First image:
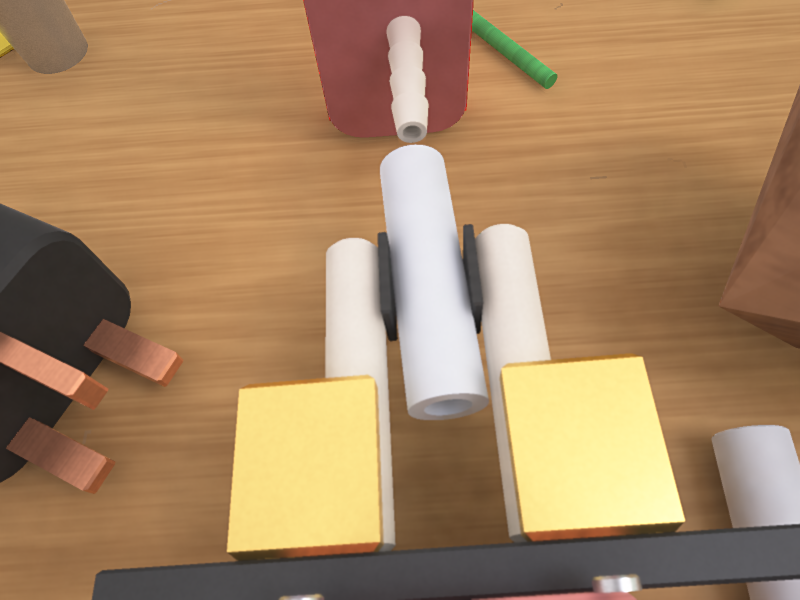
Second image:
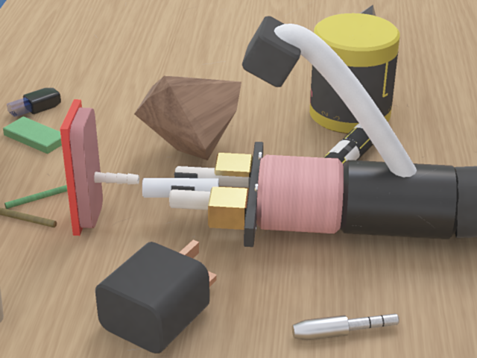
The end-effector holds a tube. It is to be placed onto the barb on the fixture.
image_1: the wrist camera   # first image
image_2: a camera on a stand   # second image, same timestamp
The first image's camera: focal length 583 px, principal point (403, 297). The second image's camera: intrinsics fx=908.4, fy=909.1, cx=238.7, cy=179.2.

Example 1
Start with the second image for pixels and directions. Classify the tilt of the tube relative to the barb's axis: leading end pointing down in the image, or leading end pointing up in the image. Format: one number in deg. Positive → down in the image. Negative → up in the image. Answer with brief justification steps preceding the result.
Leading end at (143, 187)
30 mm back along its center line: (190, 188)
If it were straight, that would be at (190, 190)
The difference has a component of 2.2 px up in the image
At about 1.58 px/mm, that's 2.2 / 1.58 = 1.4 mm
Its rear end leans asin(1.4 / 30) = 3° that way, so its leading end points down in the image
=> 3

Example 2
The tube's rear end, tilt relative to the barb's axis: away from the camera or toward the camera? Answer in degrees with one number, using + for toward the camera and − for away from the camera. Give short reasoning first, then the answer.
If it were straight, the tube would be seen about 80° from end-on
It's seen about 82° from end-on
Its rear end leans 82 - 80 = 2° away from the camera, so its leading end points toward the camera
=> -2

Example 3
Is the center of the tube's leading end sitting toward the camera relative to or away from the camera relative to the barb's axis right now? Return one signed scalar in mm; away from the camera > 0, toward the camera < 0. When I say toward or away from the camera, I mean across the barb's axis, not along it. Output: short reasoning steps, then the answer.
The second image: leading end at (143, 187), barb at (138, 179)
The first image: leading end at (411, 166), barb at (412, 132)
Let g be the gap along the axis, d the offset away from the second image's camera, and s the offset downward in the second image
s ≈ 5.1 mm
In the second image it looks 3.5 mm out along the axis: 0.98 g + 0.17 d = 3.5
In the first image it looks -0.6 mm across the axis (right is positive): 0.81 d - 0.59 s = -0.6
Solving: g = 3.1 mm, d = 3.0 mm
=> 3.0
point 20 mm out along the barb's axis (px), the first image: (419, 222)
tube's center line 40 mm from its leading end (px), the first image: (441, 361)
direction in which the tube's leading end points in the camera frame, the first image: [-0.11, -0.87, 0.48]
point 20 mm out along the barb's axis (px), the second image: (169, 181)
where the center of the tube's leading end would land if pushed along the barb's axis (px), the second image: (138, 187)
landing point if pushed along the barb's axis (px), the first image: (410, 154)
